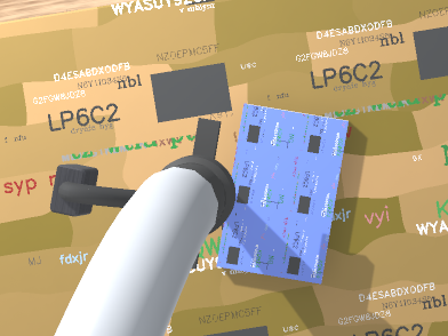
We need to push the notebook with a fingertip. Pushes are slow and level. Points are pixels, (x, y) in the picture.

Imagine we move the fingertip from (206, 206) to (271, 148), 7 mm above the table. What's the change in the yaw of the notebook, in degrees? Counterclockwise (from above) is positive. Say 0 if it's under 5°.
-22
